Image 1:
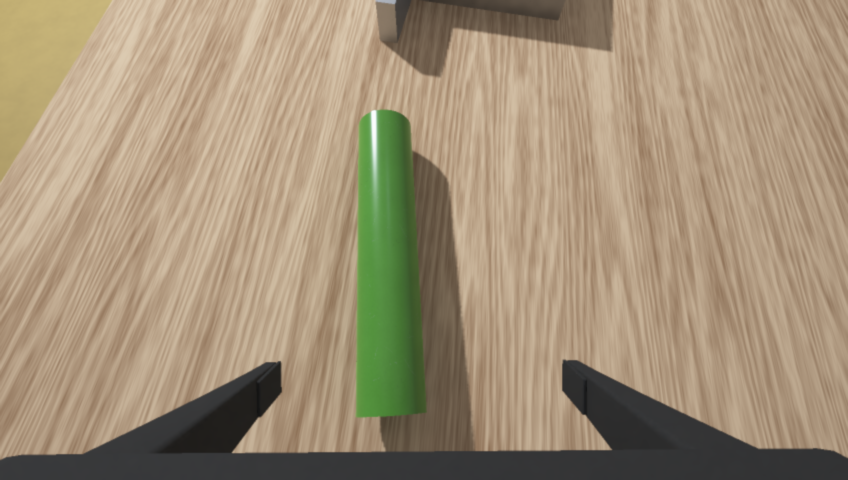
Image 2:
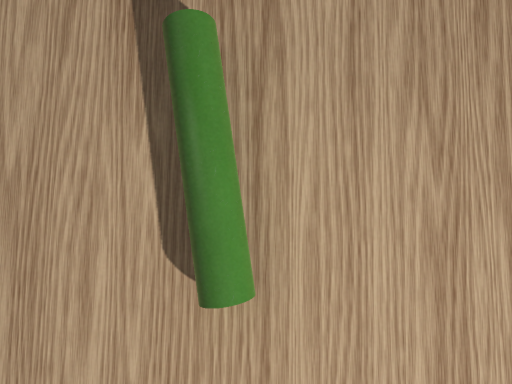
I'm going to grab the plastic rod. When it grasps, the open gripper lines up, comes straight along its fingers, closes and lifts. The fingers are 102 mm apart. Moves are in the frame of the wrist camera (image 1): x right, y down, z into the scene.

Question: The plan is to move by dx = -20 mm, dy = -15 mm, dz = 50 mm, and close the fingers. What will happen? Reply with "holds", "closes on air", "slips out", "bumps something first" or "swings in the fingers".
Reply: slips out
